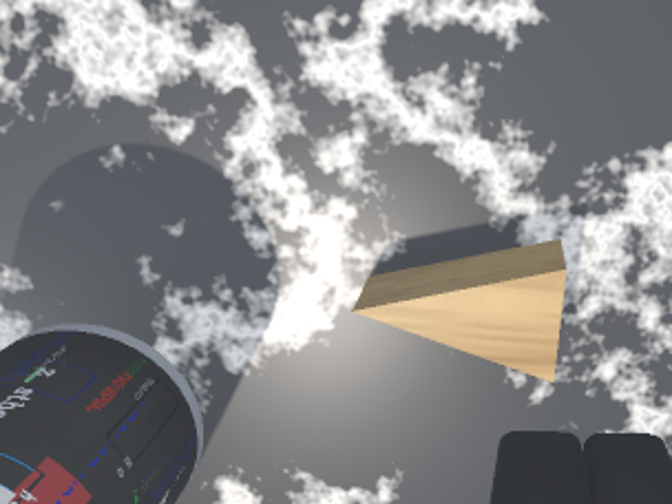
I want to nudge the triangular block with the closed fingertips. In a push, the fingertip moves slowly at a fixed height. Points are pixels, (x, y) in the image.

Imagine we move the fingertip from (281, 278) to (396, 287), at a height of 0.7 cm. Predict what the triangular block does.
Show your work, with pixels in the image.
In the image, it goes mostly right.
The center of mass is at (492, 303). Projected to the push's height, it's at (492, 295).
The push's line passes through the center of mass.
Pushing right, through the center of mass, slides it with almost no turn.
Answer: It slides along with almost no turn.
